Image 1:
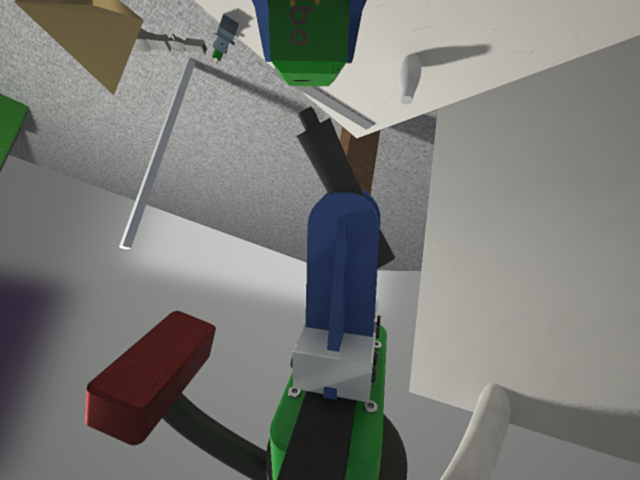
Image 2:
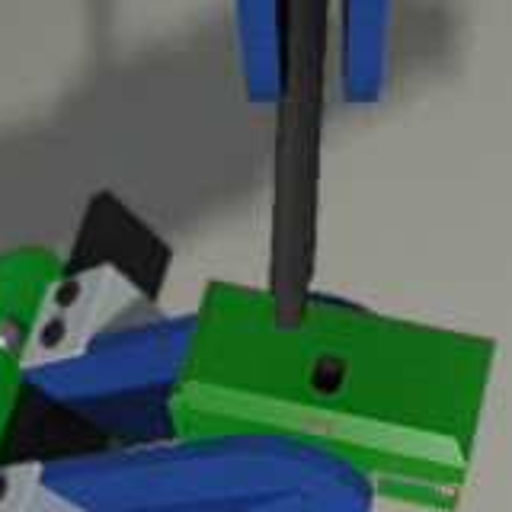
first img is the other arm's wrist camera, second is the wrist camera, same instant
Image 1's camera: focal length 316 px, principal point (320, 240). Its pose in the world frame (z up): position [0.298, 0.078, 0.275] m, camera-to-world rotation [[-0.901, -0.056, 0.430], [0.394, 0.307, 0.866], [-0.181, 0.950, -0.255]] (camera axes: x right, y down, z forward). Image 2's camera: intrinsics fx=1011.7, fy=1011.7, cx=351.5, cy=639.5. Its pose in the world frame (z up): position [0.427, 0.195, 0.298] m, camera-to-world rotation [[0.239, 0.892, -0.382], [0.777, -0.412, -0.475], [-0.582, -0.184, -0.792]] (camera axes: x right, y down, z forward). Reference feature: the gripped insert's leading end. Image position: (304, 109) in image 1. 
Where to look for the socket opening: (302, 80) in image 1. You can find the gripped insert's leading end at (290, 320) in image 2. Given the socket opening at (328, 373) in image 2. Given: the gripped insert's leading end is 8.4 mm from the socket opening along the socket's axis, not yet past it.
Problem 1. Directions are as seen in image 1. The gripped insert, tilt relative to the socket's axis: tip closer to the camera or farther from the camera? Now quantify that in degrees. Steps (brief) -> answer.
If it were straight, the gripped insert would be seen about 89° from end-on
It's seen about 86° from end-on
Its back end leans 89 - 86 = 3° closer to the camera, so its tip points farther from the camera
Final answer: farther, 3°
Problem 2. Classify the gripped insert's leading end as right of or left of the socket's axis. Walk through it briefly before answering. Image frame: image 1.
Tip at (304, 109), socket at (302, 80)
Gap along the axis ≈ 8.4 mm
Pushed straight in, it lands at (304, 78)
Its miss has a component of 2.4 px right
Scale that way ≈ 3.32 px/mm
Offset = 2.4 / 3.32 = 0.7 mm
Final answer: right
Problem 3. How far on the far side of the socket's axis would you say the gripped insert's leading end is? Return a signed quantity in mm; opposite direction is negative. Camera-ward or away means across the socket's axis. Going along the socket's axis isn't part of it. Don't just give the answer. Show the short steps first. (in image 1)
Image 1: tip at (304, 109), socket at (302, 80)
Image 2: tip at (290, 320), socket at (328, 373)
Let g be the gap along the axis, d the offset away from image 1's camera, and s the offset to the right in image 1
s ≈ 0.7 mm
In image 1 it looks 7.9 mm out along the axis: 0.99 g + 0.1 d = 7.9
In image 2 it looks -4.5 mm across the axis (right is positive): 0.97 d + 0.25 s = -4.5
Solving: g = 8.5 mm, d = -4.8 mm
Final answer: -4.8
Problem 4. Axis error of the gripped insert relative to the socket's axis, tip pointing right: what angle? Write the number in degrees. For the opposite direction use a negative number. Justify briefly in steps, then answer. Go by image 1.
Tip at (304, 109)
50 mm back along its center line: (371, 246)
If it were straight, that would be at (305, 259)
The difference has a component of 65.0 px right
At about 2.8 px/mm, that's 65.0 / 2.8 = 23.2 mm
Its back end leans asin(23.2 / 50) = 28° that way, so its tip points left
Final answer: -28
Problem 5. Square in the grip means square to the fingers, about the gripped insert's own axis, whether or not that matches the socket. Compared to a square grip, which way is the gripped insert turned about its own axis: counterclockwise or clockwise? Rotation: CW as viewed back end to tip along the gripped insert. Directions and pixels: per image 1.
clockwise
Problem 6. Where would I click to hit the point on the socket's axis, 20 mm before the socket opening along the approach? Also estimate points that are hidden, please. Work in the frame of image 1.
(302, 147)
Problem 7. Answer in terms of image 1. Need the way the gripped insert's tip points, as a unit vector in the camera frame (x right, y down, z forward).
[-0.45, -0.84, -0.30]
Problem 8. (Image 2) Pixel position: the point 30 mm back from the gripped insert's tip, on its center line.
(303, 38)
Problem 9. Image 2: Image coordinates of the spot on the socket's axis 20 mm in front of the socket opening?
(328, 272)
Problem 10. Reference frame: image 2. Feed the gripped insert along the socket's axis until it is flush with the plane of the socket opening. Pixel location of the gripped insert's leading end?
(292, 360)
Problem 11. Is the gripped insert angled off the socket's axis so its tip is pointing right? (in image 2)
no
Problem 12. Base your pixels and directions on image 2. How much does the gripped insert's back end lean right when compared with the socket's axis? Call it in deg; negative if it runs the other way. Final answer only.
5
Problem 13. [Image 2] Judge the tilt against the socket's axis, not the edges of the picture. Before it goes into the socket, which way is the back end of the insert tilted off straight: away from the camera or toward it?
The back end is tilted 27° away from the camera.
